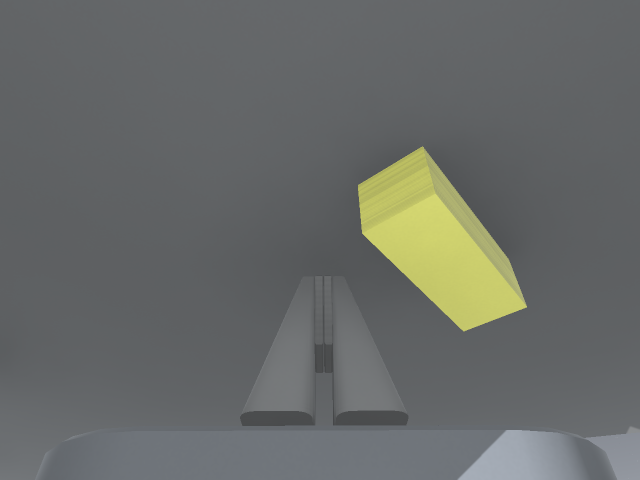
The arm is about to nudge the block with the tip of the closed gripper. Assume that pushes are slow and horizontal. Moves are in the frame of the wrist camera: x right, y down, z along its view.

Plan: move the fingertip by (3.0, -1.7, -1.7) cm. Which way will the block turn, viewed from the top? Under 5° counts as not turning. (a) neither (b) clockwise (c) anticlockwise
b

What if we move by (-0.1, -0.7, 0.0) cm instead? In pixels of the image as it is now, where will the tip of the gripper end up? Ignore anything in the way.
(319, 271)

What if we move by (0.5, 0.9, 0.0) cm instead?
(339, 319)
